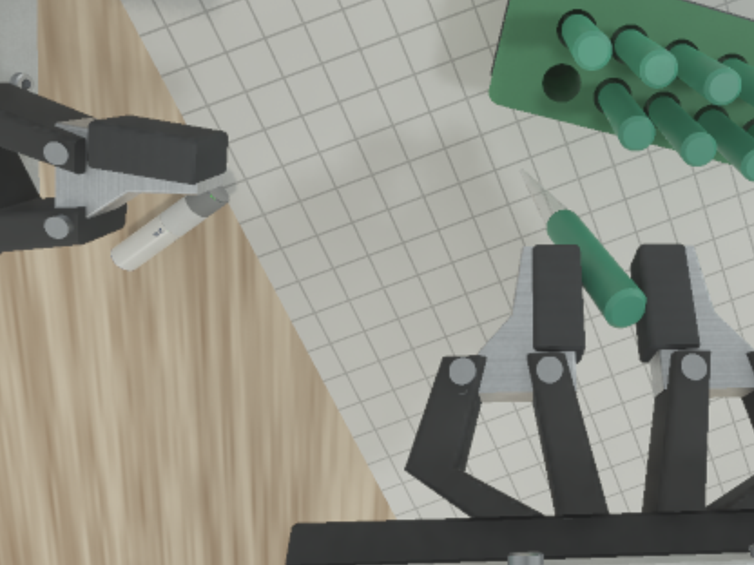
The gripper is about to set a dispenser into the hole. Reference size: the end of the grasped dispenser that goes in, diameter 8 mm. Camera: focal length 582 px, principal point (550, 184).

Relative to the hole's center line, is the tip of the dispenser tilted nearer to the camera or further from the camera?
Nearer

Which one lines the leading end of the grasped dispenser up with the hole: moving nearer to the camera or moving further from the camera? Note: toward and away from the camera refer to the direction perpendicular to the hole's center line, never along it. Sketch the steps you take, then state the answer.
Tip at (521, 171), hole at (561, 83)
Gap along the axis ≈ 1.7 mm
Pushed straight in, it lands at (521, 169)
Its miss has a component of 80.7 px further from the camera
Scale that way ≈ 3.21 px/mm
Offset = 80.7 / 3.21 = 25.1 mm
Answer: Nearer

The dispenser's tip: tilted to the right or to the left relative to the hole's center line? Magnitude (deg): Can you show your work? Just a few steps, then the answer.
Tip at (521, 171)
50 mm back along its center line: (577, 244)
If it were straight, that would be at (522, 247)
The difference has a component of 54.8 px to the right
At about 4.39 px/mm, that's 54.8 / 4.39 = 12.5 mm
Its tail end leans asin(12.5 / 50) = 14° that way, so its tip points to the left
Answer: 14° left
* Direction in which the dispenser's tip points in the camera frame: [-0.30, -0.36, 0.89]
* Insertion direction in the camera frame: [-0.05, -0.37, 0.93]
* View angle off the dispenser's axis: 25°
